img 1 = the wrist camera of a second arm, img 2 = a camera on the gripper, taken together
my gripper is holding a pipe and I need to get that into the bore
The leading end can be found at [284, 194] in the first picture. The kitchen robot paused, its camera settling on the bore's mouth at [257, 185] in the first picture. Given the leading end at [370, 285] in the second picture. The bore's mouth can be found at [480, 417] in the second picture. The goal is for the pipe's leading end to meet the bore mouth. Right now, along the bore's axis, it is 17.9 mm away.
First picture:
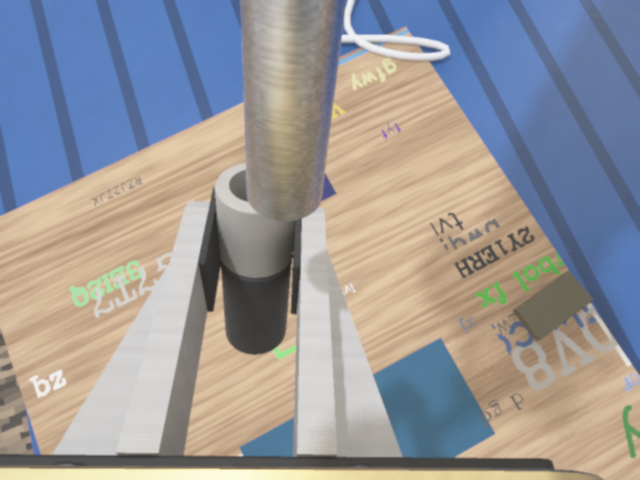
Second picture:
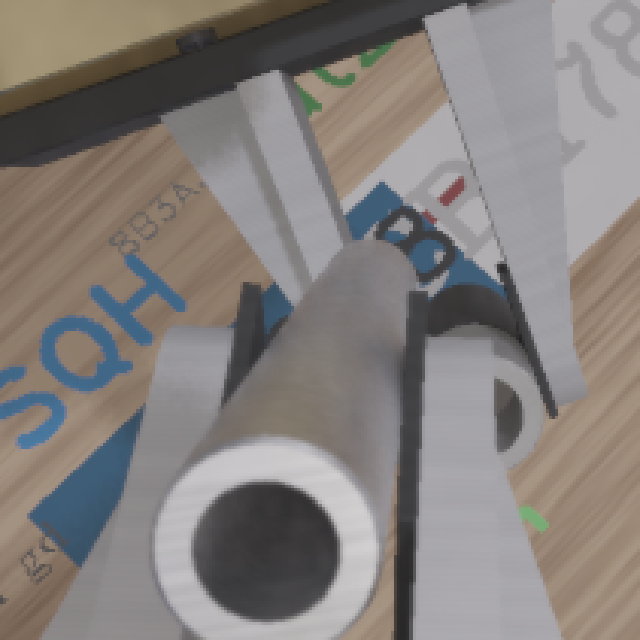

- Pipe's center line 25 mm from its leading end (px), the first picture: [292, 20]
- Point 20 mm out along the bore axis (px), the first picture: [257, 96]
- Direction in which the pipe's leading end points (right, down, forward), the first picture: [-0.10, 0.67, 0.73]
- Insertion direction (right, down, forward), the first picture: [-0.11, 0.72, 0.69]
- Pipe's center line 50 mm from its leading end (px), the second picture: [341, 360]
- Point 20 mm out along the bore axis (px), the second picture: [486, 463]
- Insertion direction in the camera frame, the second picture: [-0.06, -0.26, 0.96]
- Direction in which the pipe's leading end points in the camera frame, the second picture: [-0.05, -0.20, 0.98]
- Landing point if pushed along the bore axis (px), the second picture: [375, 259]
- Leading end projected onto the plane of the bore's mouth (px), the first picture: [279, 275]
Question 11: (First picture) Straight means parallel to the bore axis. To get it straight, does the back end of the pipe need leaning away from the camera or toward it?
Away from the camera
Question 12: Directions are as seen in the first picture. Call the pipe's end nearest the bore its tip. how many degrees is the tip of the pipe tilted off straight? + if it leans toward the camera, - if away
-4°
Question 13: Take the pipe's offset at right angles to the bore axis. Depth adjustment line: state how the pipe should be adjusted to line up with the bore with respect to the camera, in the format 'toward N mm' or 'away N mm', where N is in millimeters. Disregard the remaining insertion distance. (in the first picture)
away 24 mm
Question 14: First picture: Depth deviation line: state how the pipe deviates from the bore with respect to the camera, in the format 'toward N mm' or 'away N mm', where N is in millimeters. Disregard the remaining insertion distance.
toward 24 mm
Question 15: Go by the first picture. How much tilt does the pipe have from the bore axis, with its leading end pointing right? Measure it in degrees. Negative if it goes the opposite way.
1
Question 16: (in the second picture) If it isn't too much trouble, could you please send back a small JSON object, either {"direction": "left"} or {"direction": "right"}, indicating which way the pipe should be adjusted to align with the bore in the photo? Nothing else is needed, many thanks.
{"direction": "right"}
